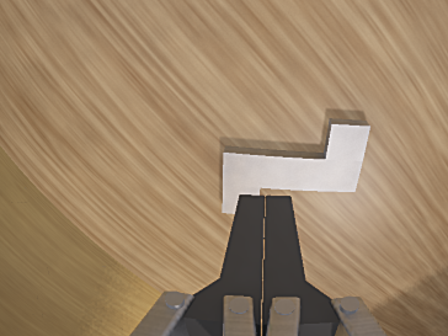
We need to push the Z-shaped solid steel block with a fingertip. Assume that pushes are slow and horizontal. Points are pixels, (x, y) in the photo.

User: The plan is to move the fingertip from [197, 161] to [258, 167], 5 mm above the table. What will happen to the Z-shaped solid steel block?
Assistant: It slides along with almost no turn.
